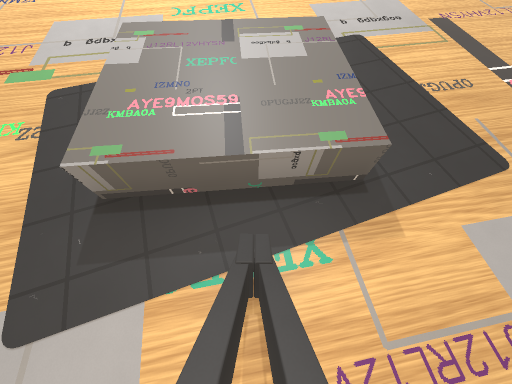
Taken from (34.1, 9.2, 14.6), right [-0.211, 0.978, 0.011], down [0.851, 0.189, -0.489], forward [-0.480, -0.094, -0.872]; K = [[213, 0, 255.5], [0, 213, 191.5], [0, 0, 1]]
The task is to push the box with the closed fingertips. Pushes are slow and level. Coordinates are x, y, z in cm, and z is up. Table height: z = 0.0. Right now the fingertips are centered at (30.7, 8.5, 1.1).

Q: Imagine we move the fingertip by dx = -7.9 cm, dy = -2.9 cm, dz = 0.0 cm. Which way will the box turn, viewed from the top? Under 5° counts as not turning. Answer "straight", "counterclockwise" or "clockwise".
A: straight

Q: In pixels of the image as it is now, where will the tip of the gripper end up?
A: (240, 148)

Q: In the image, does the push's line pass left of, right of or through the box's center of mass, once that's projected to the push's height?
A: Through it

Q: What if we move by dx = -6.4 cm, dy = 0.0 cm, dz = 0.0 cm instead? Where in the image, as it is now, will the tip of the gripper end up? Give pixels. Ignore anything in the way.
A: (271, 168)

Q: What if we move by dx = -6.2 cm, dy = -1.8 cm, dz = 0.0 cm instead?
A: (248, 165)

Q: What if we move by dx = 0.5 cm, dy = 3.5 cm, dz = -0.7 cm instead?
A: (307, 271)

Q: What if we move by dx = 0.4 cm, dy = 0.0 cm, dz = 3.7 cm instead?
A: (252, 237)
